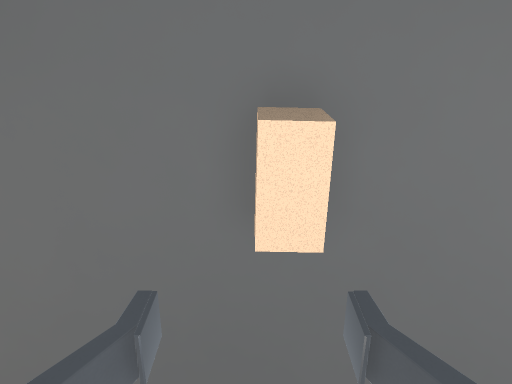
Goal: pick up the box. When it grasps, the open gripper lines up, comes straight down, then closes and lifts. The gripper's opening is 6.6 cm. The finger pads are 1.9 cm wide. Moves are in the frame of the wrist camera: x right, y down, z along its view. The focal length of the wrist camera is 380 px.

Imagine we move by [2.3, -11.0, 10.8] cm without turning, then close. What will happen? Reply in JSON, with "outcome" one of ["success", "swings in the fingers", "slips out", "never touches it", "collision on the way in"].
{"outcome": "never touches it"}

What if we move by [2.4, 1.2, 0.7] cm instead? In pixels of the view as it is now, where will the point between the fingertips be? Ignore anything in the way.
[317, 338]

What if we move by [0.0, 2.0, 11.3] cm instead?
[254, 288]

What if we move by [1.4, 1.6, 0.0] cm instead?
[292, 357]

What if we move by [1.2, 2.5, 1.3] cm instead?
[284, 367]
